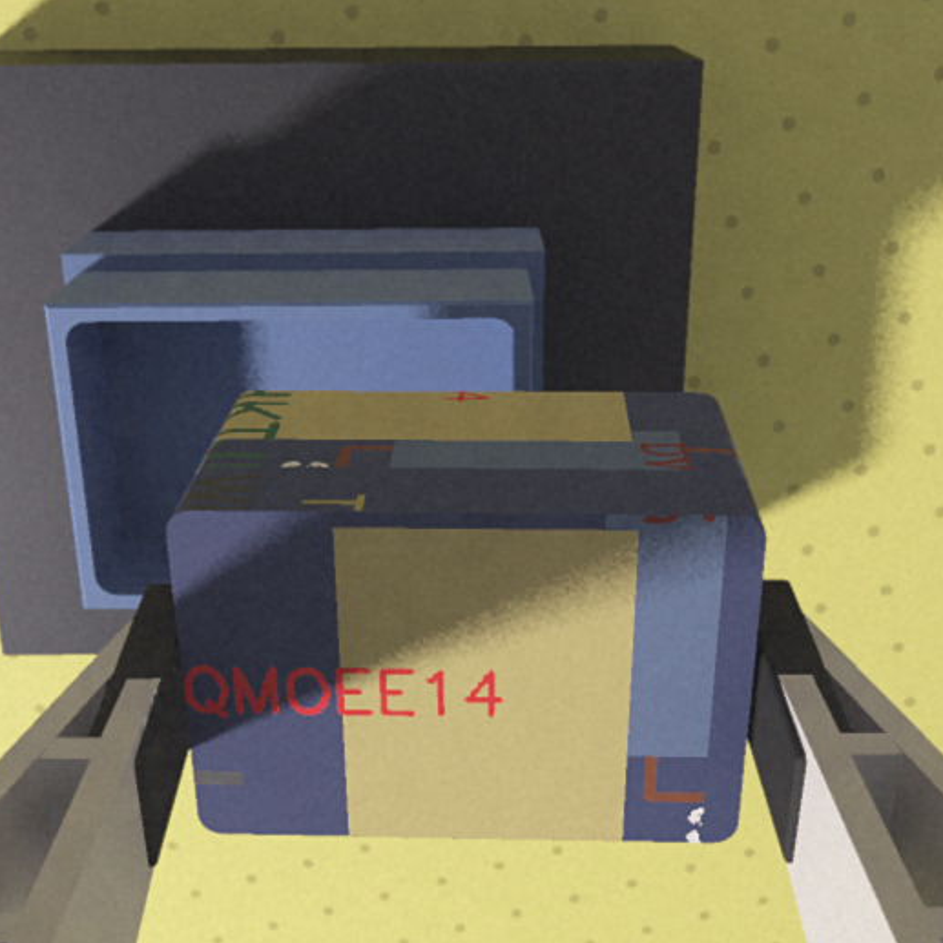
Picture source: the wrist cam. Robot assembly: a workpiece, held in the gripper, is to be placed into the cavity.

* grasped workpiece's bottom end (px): (476, 538)
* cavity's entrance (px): (297, 462)
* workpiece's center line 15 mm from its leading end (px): (471, 605)
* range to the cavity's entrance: 16.1 cm
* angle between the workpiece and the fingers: 4°
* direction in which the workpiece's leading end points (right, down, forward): [0.04, -0.46, 0.89]
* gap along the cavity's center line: 16 mm
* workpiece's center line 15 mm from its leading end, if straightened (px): (478, 599)
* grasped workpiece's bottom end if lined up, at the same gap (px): (281, 514)
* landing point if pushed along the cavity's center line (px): (474, 485)
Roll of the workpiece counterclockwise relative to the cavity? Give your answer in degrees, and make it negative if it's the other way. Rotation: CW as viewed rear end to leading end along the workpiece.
0
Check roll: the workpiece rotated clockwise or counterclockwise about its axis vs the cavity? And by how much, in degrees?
0°
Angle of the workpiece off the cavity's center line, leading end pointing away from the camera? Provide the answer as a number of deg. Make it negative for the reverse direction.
-2
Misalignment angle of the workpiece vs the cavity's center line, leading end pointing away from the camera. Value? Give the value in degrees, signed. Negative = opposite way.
-2
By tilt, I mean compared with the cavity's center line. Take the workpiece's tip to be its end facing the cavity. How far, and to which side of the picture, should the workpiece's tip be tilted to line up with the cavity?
2° to the left
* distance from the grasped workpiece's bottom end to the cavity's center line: 20 mm
